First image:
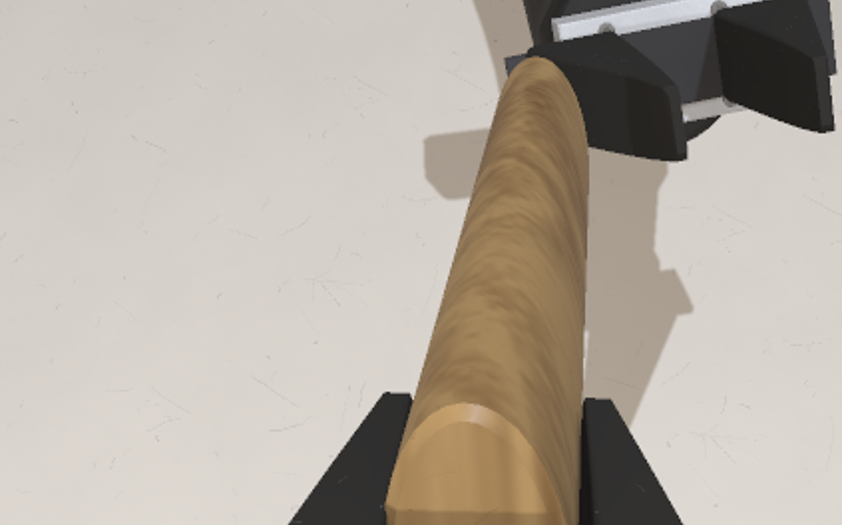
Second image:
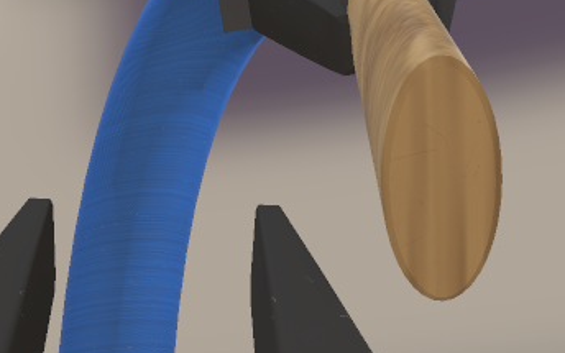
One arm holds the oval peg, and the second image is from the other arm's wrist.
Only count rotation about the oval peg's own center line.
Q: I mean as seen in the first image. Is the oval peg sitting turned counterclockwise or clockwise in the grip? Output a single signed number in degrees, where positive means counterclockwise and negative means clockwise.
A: 5
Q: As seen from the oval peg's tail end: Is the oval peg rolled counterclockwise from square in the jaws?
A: Yes
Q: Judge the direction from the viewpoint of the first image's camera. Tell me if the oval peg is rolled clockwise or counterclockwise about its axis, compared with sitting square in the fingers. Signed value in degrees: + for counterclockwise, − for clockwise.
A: 5
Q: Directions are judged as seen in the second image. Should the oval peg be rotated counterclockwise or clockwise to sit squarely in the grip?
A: Counterclockwise
